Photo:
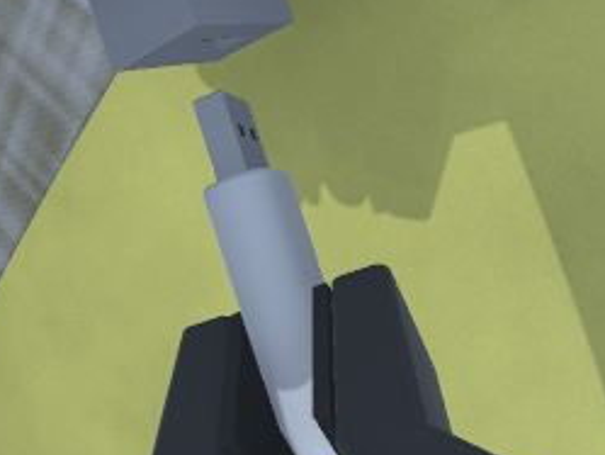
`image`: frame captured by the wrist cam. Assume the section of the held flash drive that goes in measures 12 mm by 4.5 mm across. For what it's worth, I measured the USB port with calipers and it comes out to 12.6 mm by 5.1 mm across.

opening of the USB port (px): (207, 45)
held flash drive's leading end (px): (220, 100)
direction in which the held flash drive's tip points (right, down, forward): [-0.31, -0.95, -0.01]
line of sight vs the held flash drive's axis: 76 degrees
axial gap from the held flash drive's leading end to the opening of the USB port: 8.5 mm
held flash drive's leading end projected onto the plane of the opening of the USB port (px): (200, 45)
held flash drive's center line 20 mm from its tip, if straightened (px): (269, 233)
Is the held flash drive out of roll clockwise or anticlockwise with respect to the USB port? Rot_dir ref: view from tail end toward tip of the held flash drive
clockwise
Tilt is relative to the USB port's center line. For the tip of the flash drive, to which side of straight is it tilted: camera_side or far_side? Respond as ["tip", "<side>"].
["tip", "far_side"]
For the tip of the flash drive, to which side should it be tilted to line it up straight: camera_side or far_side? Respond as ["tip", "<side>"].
["tip", "camera_side"]
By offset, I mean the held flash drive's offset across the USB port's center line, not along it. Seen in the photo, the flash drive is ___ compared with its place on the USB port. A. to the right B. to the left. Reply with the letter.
B
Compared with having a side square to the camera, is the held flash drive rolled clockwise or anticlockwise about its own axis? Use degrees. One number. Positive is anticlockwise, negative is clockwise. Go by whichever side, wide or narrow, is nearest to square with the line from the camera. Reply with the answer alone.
16
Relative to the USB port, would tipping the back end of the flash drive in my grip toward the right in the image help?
Yes
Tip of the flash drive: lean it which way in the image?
Left
